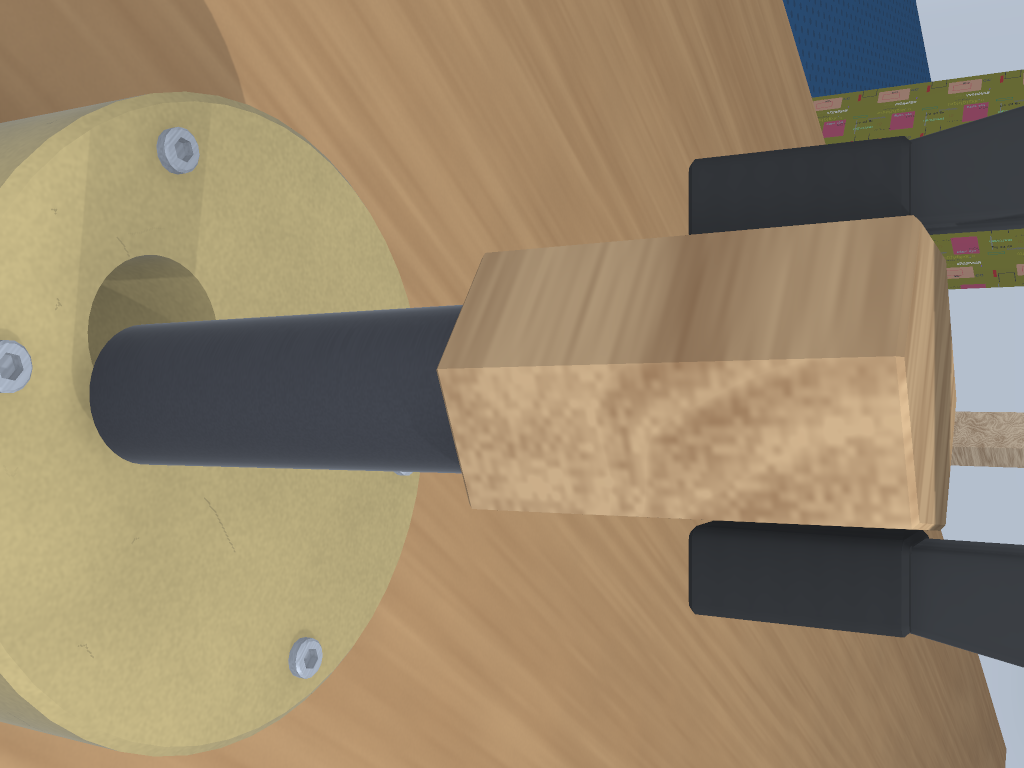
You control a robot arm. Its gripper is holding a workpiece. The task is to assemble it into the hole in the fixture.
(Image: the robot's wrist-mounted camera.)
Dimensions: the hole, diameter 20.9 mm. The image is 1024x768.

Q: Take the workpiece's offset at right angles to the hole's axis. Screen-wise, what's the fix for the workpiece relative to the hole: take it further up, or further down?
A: Take it further up on the screen.

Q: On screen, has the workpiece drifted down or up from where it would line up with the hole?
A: Down

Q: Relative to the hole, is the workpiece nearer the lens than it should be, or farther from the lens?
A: Nearer
